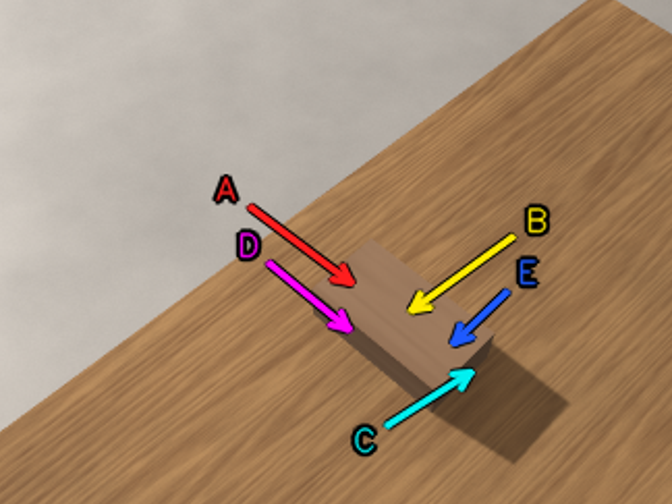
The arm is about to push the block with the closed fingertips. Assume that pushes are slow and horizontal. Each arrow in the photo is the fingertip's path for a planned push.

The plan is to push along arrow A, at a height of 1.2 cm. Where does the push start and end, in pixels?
From [251, 207] to [350, 282]

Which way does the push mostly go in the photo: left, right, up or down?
right

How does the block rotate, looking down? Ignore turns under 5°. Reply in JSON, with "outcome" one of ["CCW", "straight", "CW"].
{"outcome": "straight"}
